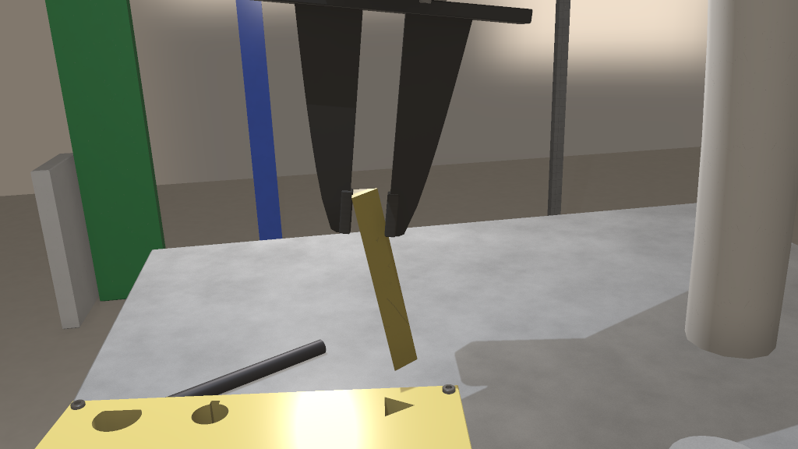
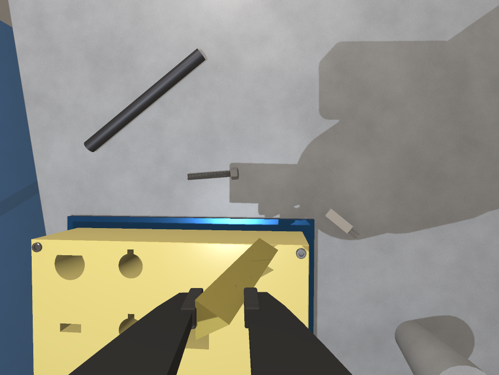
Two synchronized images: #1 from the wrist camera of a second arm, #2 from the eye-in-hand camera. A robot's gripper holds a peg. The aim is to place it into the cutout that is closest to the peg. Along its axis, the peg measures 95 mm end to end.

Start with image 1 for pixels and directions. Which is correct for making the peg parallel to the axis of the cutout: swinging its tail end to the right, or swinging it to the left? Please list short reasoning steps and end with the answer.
Tip at (402, 362)
50 mm back along its center line: (381, 276)
If it were straight, that would be at (399, 273)
The difference has a component of 18.1 px to the left
At about 2.01 px/mm, that's 18.1 / 2.01 = 9.0 mm
Its tail end leans asin(9.0 / 50) = 10° that way, so its tip points to the right
Answer: Right

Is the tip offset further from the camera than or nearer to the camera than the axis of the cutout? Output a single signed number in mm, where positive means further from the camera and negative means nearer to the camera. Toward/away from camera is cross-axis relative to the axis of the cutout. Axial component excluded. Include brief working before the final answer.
Image 1: tip at (402, 362), cutout at (394, 406)
Image 2: tip at (265, 249), cutout at (259, 269)
Let g be the gap along the axis, d the offset away from image 1's camera, and s the offset to the right in image 1
s ≈ 4.5 mm
In image 1 it looks 21.9 mm out along the axis: 0.84 g + 0.54 d = 21.9
In image 2 it looks -13.2 mm out along the axis: 0.29 g - 0.94 d - 0.15 s = -13.2
Solving: g = 14.6 mm, d = 17.8 mm
Answer: +17.8

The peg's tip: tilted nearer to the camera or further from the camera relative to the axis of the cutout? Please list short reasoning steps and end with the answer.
If it were straight, the peg would be seen about 61° from end-on
It's seen about 59° from end-on
Its tail end leans 61 - 59 = 2° nearer to the camera, so its tip points further from the camera
Answer: Further
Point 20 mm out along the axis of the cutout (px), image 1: (393, 370)
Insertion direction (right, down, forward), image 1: [0.03, 0.95, 0.30]
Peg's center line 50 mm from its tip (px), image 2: (243, 276)
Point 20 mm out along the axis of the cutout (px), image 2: (257, 279)
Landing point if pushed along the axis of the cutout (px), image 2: (266, 244)
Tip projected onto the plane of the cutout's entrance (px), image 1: (402, 386)

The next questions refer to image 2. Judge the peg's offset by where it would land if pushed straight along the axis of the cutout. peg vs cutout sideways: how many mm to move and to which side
4.8 mm, left

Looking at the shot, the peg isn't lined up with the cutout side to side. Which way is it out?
Right
